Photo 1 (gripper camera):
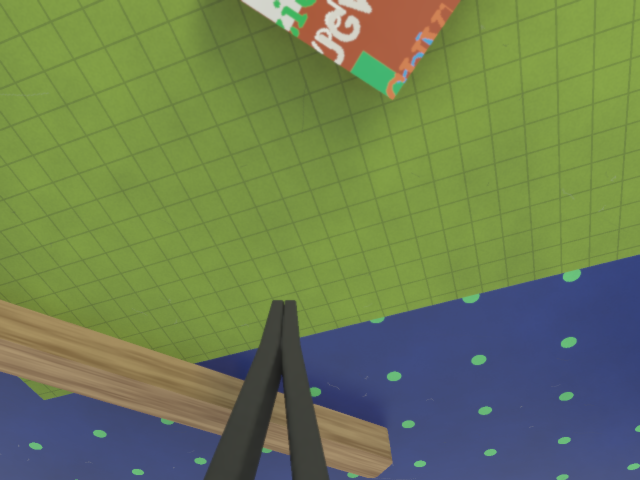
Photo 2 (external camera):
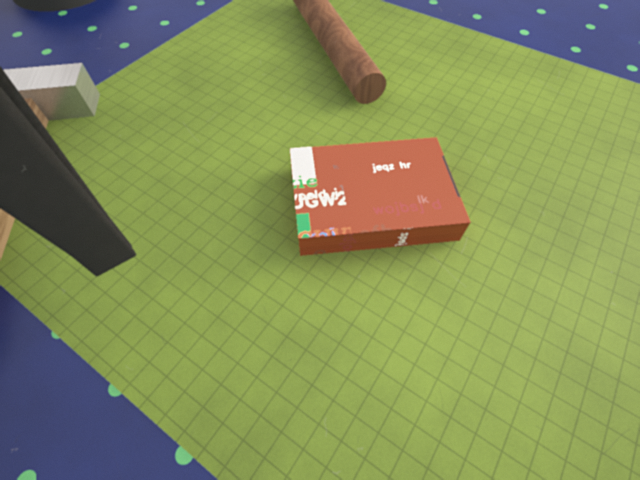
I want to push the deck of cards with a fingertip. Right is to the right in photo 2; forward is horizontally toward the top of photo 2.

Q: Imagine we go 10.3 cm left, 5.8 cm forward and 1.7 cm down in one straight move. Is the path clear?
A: No.
